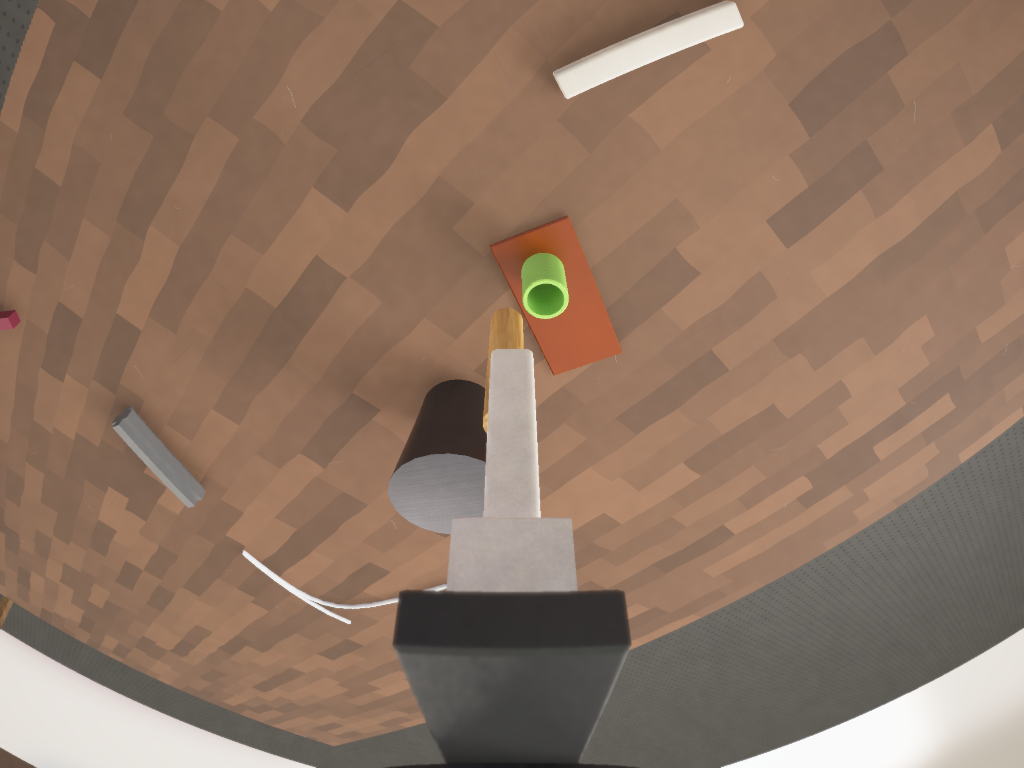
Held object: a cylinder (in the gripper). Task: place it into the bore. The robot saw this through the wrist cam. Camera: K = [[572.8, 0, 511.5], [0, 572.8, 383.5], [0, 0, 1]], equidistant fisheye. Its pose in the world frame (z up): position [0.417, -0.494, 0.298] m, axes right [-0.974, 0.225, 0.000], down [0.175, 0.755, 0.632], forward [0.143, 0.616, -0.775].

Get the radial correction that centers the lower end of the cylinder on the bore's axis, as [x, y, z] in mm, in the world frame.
[-14.5, 1.5, 0.0]
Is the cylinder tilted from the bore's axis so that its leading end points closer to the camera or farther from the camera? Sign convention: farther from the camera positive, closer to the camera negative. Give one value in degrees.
+5
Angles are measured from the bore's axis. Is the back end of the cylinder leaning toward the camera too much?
Yes
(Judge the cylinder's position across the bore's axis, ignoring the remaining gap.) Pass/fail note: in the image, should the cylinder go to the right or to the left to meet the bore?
To the right
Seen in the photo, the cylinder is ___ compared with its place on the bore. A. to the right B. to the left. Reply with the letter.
B
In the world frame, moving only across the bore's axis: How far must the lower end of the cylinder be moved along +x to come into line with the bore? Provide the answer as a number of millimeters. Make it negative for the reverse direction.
-14.5
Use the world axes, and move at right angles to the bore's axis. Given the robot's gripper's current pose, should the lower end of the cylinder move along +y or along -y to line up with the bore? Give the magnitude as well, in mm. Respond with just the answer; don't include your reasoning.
+y, 1.5 mm
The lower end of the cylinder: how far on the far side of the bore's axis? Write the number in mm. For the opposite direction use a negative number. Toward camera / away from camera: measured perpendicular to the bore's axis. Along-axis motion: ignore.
+1.1
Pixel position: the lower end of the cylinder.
(506, 322)
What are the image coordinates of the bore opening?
(545, 299)
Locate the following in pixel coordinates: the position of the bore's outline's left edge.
(526, 300)
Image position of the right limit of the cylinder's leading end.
(522, 321)
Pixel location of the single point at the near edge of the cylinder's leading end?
(506, 307)
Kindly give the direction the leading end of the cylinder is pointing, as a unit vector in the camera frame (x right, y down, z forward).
[0.01, -0.56, 0.83]
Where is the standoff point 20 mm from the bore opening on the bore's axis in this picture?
(548, 329)
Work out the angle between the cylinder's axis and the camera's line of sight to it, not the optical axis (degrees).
28°
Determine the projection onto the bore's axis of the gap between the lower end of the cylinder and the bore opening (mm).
12.5 mm
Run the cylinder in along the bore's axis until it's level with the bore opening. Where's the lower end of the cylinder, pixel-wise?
(507, 303)
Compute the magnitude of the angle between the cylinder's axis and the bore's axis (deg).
5°
